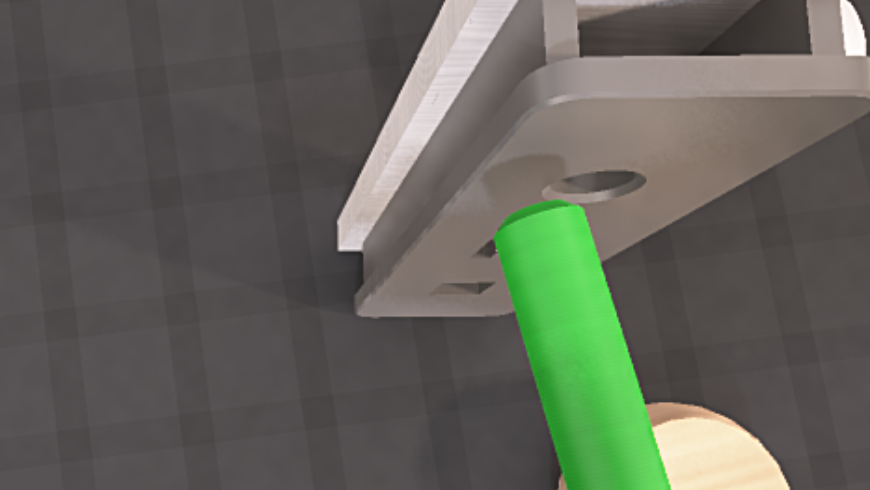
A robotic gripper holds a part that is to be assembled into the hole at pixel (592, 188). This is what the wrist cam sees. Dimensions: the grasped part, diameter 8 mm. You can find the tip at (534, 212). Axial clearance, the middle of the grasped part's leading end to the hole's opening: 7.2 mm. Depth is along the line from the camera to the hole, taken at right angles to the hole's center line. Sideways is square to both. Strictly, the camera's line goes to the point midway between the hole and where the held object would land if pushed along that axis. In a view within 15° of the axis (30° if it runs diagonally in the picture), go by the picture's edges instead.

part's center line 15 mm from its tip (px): (581, 367)
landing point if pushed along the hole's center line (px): (529, 138)
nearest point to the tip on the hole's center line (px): (597, 251)
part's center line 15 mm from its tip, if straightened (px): (543, 372)
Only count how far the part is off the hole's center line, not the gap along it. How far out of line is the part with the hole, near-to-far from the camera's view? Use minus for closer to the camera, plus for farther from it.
-18 mm
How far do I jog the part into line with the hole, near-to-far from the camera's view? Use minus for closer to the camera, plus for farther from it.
+18 mm
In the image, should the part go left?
No
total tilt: 12°
